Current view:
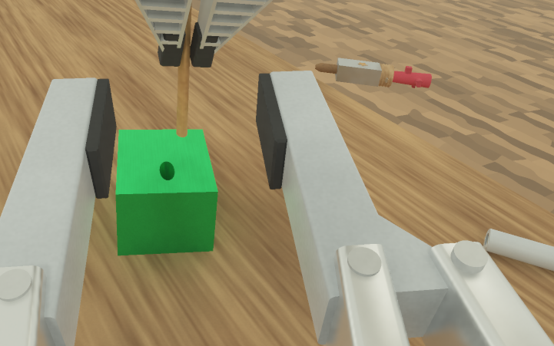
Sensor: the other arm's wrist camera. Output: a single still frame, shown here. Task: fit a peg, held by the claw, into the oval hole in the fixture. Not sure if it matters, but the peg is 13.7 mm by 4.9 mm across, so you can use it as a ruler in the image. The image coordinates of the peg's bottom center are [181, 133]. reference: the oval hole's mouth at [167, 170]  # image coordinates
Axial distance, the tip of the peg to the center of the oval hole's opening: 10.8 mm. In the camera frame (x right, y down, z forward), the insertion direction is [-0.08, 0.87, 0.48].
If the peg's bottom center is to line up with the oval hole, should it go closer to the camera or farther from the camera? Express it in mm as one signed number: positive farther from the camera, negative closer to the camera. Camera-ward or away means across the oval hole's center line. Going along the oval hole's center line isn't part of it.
-14.5
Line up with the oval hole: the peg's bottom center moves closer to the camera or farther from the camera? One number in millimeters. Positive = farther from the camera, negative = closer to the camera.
-14.5
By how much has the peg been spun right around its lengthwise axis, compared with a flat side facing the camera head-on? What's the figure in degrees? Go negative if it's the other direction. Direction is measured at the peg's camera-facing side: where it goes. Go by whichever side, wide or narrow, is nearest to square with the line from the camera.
3.3
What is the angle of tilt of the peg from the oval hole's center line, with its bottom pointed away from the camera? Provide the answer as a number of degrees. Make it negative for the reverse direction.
-13.4
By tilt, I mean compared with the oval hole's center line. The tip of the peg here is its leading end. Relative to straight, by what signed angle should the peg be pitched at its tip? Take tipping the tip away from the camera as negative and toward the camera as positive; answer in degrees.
-13.4°
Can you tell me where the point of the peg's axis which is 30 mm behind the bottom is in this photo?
[183, 66]
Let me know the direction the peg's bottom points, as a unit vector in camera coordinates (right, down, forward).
[-0.06, 0.96, 0.27]
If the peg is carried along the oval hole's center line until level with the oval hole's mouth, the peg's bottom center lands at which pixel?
[180, 154]
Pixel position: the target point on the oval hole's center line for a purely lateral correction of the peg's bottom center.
[167, 148]
